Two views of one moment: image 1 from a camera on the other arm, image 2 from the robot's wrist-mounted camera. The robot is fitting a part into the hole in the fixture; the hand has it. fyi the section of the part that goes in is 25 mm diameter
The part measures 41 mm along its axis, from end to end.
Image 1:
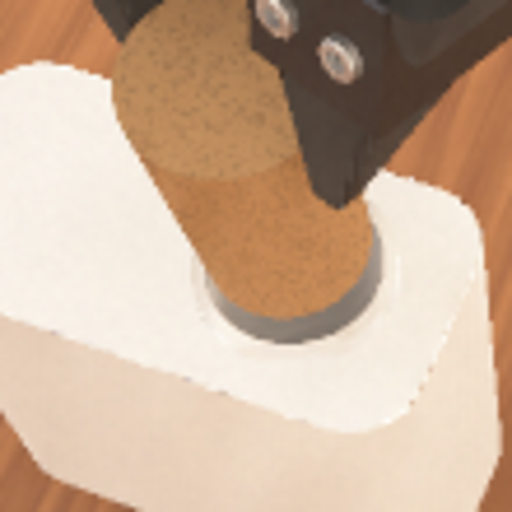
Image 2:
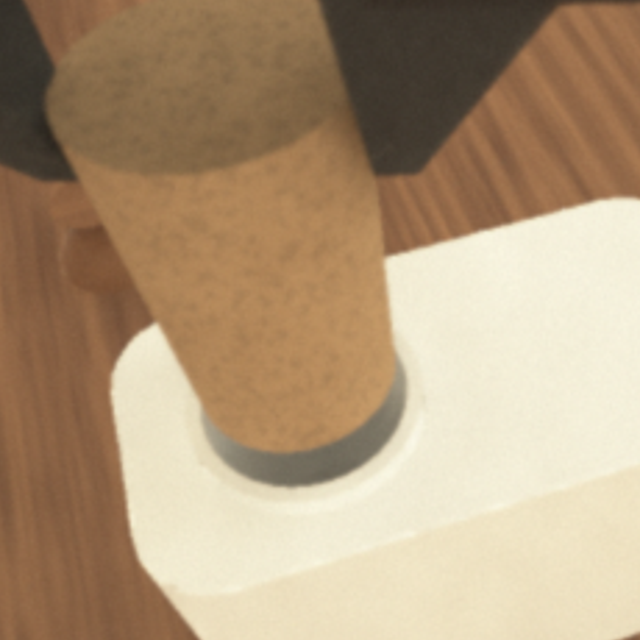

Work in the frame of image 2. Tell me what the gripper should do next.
Swing the part's back end 4 deg toward the viewer, pivoting on its tip. Then slide it straight in.
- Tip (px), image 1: (288, 241)
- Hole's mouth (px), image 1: (294, 264)
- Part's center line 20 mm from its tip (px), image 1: (260, 169)
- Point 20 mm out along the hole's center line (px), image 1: (272, 186)
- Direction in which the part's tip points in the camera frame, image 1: [0.03, 0.34, 0.94]
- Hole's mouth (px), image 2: (304, 394)
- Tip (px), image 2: (297, 368)
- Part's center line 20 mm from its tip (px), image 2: (260, 249)
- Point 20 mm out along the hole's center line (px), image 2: (272, 293)
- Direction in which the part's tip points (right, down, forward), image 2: [0.05, 0.62, 0.79]
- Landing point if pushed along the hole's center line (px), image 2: (305, 395)
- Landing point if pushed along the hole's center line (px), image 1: (294, 262)
